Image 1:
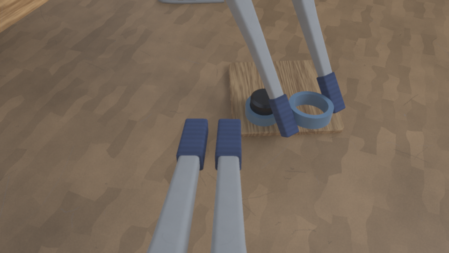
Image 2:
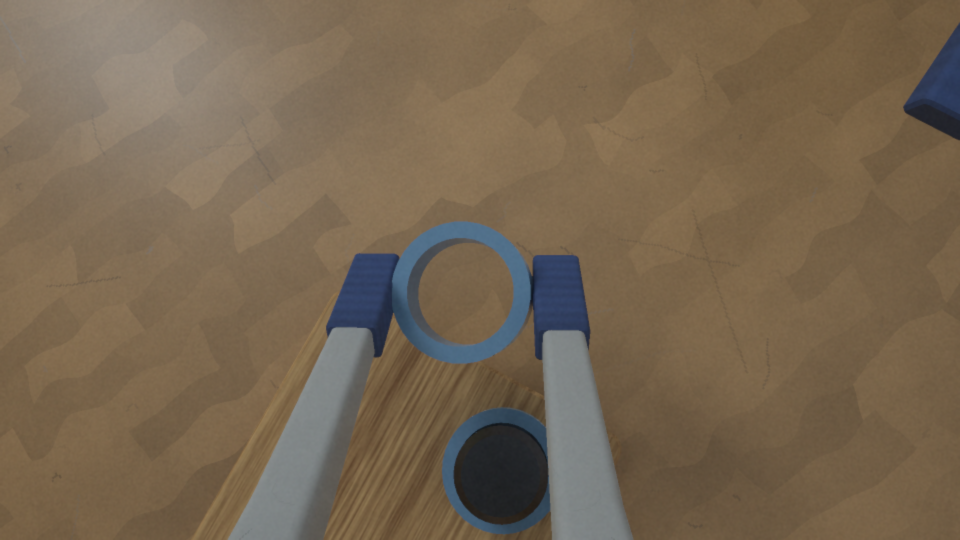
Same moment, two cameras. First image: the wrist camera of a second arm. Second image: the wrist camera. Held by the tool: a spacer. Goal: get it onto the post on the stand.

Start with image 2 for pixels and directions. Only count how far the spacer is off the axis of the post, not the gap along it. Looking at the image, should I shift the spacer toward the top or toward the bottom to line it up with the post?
Shift it toward the bottom of the image.
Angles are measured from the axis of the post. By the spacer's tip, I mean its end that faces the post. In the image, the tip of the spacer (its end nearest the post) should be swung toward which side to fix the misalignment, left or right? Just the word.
left
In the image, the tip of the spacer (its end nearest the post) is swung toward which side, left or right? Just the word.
right
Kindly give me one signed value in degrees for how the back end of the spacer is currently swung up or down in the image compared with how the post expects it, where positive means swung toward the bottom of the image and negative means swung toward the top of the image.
+6°
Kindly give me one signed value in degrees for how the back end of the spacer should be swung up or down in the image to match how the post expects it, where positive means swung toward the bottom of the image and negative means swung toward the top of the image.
-6°
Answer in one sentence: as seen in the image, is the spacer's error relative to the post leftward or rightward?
Its error is leftward.
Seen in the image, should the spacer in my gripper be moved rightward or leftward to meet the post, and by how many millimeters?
Rightward, 6.0 mm
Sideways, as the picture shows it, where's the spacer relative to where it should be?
Too far left
